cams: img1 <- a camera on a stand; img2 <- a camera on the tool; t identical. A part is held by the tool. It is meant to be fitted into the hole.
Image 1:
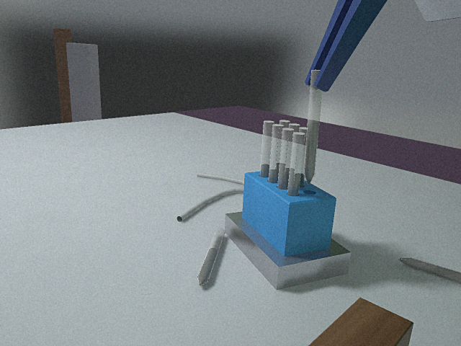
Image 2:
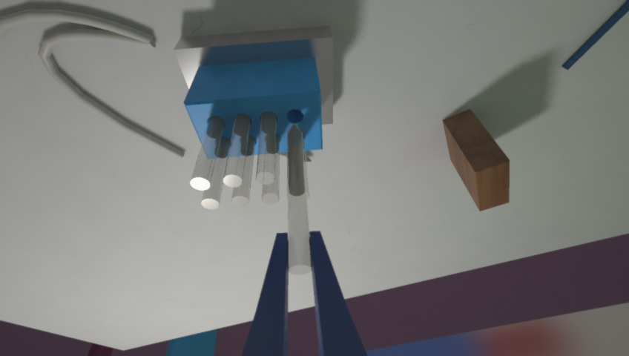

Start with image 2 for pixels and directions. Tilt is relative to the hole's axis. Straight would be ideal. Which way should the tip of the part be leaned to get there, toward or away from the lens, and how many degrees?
Away from the lens, 2°

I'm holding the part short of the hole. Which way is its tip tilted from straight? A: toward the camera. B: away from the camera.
A

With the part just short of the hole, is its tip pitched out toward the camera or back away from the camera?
Out toward the camera

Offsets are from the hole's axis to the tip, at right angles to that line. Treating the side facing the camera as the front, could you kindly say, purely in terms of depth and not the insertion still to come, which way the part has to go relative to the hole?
Toward the front

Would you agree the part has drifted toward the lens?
No
